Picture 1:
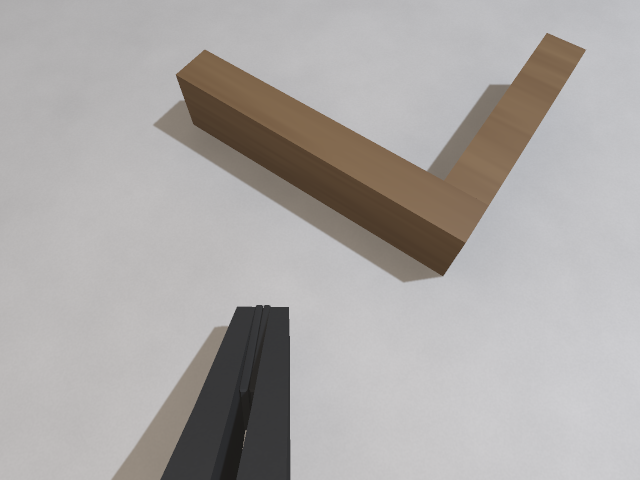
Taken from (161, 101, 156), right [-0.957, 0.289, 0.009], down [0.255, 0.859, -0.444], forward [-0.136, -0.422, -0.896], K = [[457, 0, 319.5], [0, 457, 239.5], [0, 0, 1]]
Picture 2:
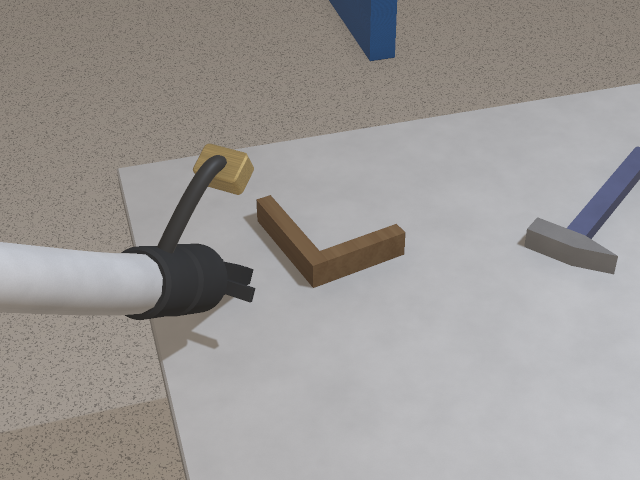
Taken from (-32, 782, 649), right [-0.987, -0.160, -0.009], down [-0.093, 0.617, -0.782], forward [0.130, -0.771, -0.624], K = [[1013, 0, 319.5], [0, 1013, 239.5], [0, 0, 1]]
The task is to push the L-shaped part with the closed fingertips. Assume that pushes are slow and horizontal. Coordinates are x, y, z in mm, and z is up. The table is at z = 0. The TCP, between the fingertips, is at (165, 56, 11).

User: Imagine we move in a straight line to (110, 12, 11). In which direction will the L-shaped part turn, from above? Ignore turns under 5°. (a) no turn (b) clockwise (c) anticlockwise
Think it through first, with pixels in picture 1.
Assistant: The push goes from (264, 322) to (378, 176).
In picture 1, it goes mostly up.
The center of mass is at (399, 148). Projected to the push's height, it's at (398, 154).
The push's line passes through the center of mass.
Pushing up, through the center of mass, slides it with almost no turn.
Answer: a

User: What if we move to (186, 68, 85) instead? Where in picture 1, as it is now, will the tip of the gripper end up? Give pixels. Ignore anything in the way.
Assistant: (113, 300)

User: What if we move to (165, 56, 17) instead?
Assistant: (262, 316)
